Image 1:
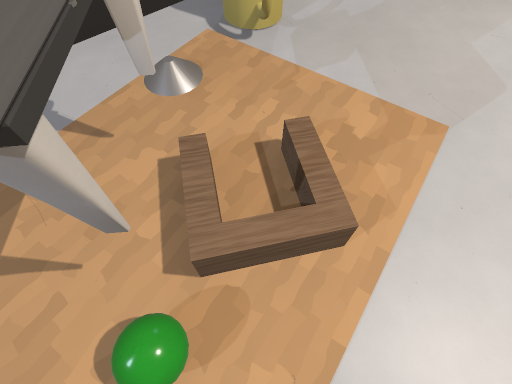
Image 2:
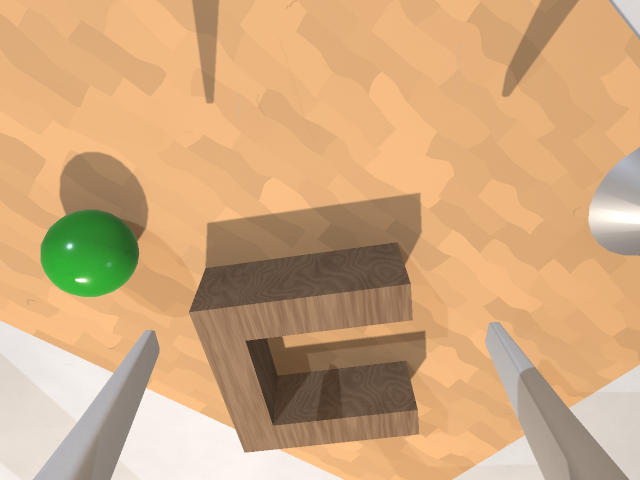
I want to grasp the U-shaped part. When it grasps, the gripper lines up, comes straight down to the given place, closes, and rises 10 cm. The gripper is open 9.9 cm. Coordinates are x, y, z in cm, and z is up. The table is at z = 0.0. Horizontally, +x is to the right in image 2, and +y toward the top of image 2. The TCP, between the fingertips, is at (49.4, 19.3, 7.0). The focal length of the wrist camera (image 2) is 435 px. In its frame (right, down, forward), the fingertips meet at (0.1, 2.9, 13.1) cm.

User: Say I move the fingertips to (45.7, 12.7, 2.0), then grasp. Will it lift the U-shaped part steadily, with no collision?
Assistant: Yes
